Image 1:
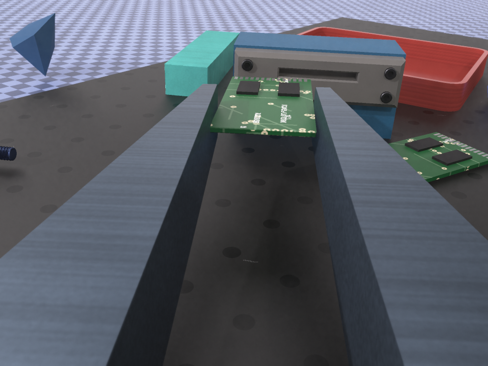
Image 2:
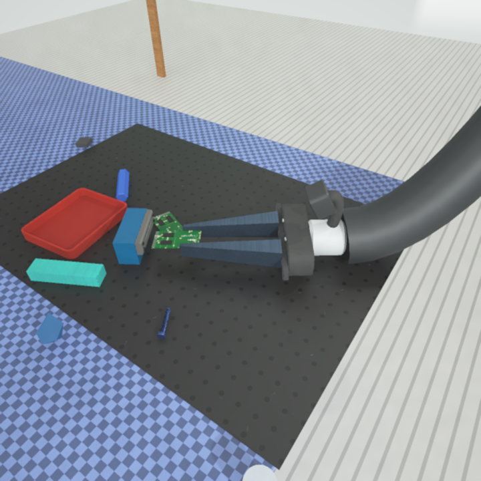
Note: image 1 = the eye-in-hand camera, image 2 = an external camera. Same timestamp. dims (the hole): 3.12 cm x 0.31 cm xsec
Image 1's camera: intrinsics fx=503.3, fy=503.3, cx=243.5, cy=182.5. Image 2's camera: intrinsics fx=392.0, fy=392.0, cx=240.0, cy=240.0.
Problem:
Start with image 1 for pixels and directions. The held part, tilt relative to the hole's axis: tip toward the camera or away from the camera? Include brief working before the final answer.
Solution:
If it were straight, the held part would be seen about 16° from end-on
It's seen about 14° from end-on
Its tail end leans 16 - 14 = 2° toward the camera, so its tip points away from the camera
So: Away

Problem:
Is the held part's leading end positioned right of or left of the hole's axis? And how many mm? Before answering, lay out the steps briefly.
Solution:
Tip at [271, 79], hole at [318, 75]
Gap along the axis ≈ 11.6 mm
Pushed straight in, it lands at [272, 71]
Its miss has a component of 45.5 px left
Scale that way ≈ 2.52 px/mm
Offset = 45.5 / 2.52 = 18.1 mm
So: Left, 18.1 mm

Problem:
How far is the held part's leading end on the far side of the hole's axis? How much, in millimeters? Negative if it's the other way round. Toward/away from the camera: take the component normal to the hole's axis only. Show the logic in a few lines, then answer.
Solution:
Image 1: tip at [271, 79], hole at [318, 75]
Image 2: tip at [153, 239], hole at [148, 230]
Let g be the gap along the axis, d the offset away from image 1's camera, and s the offset to the right in image 1
s ≈ -18.1 mm
In image 1 it looks -1.0 mm out along the axis: 0.27 g + 0.95 d + 0.15 s = -1.0
In image 2 it looks 7.5 mm out along the axis: 0.96 g + 0.19 d + 0.19 s = 7.5
Solving: g = 11.7 mm, d = -1.5 mm
So: -1.5

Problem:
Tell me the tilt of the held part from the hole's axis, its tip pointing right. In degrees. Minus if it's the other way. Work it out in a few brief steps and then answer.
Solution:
Tip at [271, 79]
50 mm back along its center line: [264, 122]
If it were straight, that would be at [263, 128]
The difference has a component of 0.9 px right
At about 3.43 px/mm, that's 0.9 / 3.43 = 0.3 mm
Its tail end leans asin(0.3 / 50) = 0° that way
So: 0

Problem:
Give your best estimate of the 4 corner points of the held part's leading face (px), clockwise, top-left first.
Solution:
[232, 76], [310, 79], [310, 83], [232, 80]

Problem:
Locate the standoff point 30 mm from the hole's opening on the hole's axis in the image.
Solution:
[321, 99]

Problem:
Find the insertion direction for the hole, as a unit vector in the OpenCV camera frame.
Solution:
[0.10, -0.46, 0.88]

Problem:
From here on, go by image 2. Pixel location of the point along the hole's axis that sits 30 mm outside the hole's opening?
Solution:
[171, 230]

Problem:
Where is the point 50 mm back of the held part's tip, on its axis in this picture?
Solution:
[193, 239]

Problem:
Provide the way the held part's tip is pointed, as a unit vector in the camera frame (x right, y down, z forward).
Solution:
[-1.00, 0.00, 0.06]

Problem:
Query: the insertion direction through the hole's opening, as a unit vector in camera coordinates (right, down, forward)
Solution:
[-1.00, -0.02, 0.04]

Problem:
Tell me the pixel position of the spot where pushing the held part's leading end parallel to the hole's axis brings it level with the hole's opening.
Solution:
[144, 239]
